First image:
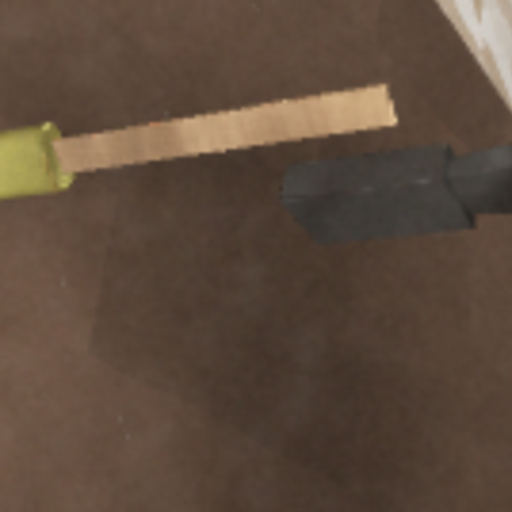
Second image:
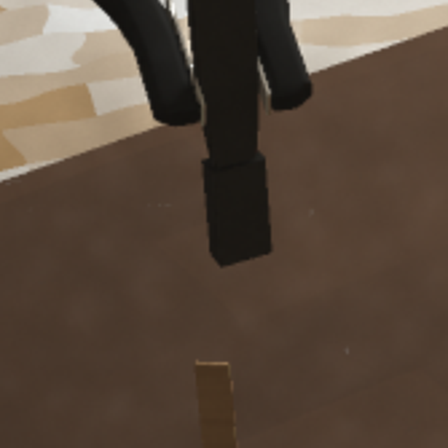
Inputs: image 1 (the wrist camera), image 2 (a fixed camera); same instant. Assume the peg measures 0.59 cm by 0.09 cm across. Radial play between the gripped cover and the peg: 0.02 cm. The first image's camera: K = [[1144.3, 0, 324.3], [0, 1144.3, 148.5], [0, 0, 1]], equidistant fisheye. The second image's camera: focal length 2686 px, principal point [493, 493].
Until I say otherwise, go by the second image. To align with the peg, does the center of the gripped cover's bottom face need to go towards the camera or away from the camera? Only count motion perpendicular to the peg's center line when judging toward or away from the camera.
Towards
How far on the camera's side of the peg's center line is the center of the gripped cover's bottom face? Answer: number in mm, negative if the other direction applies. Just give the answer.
-31.6
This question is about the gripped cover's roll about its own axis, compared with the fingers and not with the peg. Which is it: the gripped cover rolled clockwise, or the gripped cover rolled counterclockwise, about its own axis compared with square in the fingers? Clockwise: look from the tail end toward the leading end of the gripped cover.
Counterclockwise
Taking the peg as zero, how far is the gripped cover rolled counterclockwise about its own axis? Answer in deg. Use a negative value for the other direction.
32
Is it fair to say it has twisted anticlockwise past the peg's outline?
Yes
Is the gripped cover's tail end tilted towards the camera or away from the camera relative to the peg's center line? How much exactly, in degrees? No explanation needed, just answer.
0 degrees
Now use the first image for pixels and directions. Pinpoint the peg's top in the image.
[391, 104]
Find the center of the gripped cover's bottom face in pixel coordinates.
[301, 205]
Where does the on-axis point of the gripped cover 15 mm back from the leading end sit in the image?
[421, 191]
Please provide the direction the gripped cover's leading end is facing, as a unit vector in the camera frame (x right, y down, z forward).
[-0.88, 0.12, 0.45]
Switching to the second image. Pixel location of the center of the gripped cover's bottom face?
[241, 254]
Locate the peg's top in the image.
[212, 362]
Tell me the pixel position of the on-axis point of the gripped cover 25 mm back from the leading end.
[231, 132]
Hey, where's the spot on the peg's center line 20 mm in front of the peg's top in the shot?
[202, 263]
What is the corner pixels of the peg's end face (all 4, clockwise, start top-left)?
[195, 360], [229, 361], [228, 365], [194, 363]
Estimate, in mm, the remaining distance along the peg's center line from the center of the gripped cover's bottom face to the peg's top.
0.2 mm
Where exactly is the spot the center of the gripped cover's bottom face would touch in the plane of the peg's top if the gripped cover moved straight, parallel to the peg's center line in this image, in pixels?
[241, 254]
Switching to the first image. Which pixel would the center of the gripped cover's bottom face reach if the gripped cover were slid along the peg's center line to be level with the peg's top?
[300, 205]
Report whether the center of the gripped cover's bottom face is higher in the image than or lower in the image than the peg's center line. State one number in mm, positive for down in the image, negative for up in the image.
11.0
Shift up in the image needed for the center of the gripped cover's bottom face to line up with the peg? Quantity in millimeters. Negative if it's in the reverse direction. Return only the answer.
11.0
